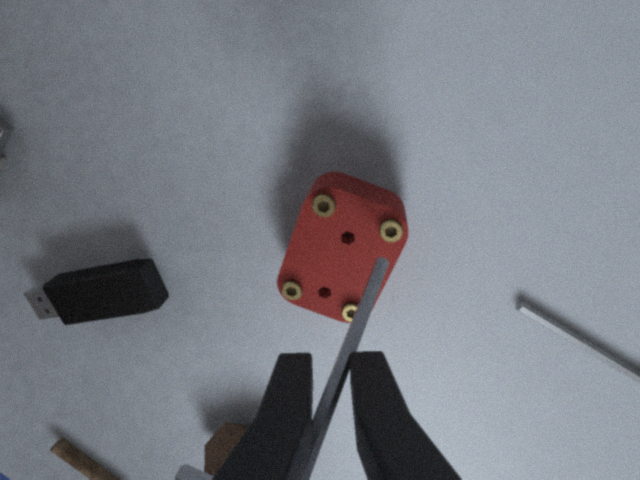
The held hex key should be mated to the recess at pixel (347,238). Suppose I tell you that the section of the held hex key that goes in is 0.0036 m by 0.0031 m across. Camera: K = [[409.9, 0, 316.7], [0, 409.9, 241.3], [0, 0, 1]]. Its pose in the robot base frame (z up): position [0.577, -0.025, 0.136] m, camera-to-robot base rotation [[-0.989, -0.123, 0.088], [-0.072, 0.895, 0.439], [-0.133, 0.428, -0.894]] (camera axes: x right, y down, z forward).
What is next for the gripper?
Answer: Tilt the held hex key's tail end 15 degrees to the right and 22 degrees nearer to the camera, pivoting on its leading end. Twist it 22 degrees clockwise, as seen from its tail end. Move the held hex key 10 mm to the left and 2 mm nearer to the camera. Then push it straight in.
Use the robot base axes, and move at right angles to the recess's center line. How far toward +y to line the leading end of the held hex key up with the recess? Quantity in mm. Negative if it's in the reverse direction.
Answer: -1
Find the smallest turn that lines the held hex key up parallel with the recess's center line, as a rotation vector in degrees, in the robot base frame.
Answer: [22, -14, 0]
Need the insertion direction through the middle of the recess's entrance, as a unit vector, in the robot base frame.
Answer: [0.00, 0.00, -1.00]
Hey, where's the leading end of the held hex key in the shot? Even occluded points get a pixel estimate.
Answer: (382, 260)
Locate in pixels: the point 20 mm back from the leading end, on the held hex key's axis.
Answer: (358, 323)
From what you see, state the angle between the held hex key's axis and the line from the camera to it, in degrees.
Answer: 50
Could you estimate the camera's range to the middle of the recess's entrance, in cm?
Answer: 11.5 cm
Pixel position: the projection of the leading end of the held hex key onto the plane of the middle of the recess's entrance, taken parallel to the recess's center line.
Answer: (382, 246)
